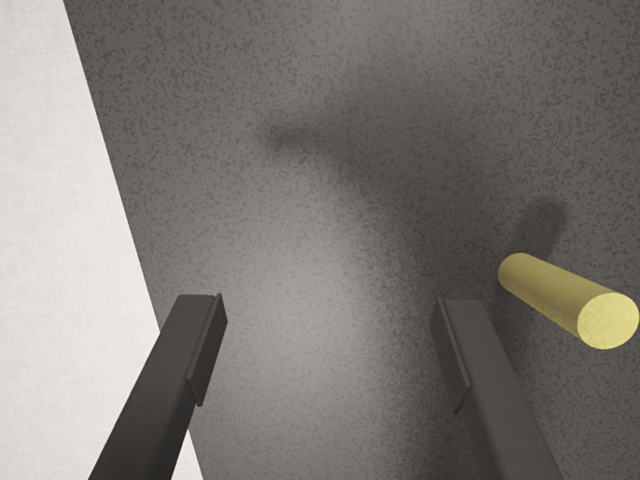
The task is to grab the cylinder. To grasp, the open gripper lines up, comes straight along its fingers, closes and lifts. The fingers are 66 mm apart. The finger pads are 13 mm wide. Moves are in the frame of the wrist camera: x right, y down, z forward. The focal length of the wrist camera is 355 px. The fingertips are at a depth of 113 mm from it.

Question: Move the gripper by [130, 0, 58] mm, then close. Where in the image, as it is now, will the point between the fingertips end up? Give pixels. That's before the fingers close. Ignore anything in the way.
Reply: [594, 286]

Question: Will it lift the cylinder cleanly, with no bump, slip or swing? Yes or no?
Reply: Yes

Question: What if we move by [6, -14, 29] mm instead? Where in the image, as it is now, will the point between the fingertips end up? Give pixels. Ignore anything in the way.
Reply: [342, 260]

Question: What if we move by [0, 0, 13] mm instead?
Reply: [327, 302]

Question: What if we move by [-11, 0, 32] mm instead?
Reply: [298, 294]

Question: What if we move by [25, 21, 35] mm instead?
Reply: [387, 343]
